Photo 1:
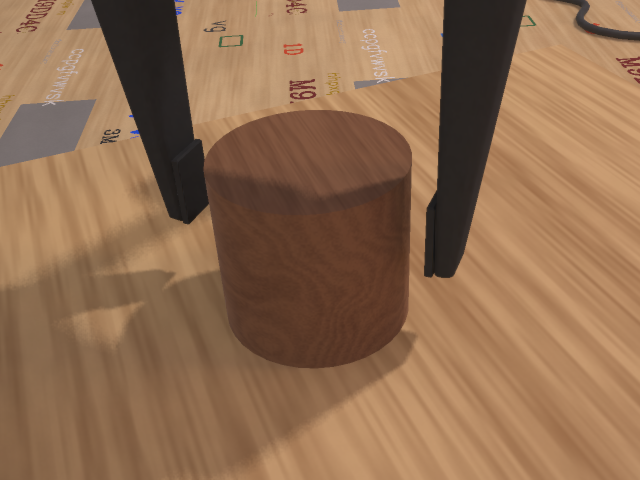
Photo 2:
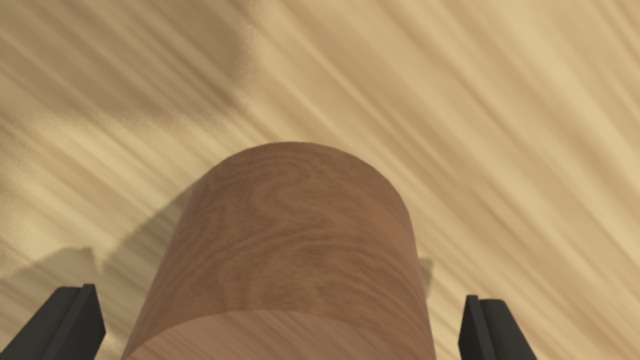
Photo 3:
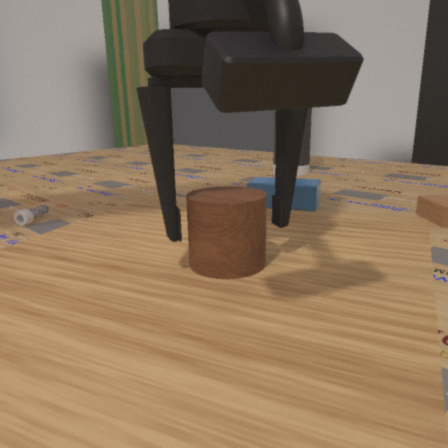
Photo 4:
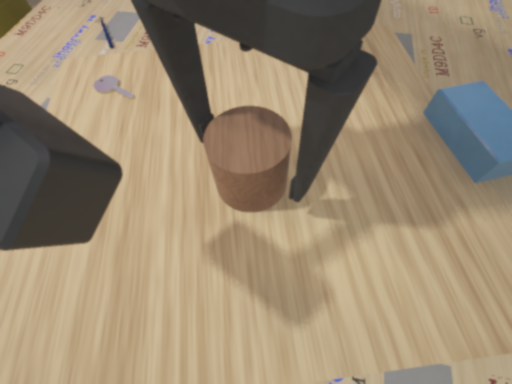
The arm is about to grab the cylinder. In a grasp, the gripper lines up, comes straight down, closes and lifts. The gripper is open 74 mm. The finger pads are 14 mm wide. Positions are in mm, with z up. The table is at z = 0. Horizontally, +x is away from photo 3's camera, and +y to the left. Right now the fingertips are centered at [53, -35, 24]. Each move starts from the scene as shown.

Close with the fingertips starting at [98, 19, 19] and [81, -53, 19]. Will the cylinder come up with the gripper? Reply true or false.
false

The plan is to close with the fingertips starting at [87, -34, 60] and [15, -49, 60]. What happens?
The fingers miss it, and close on air.

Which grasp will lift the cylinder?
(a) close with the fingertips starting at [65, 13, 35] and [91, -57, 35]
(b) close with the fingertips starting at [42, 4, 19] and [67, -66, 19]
(b)
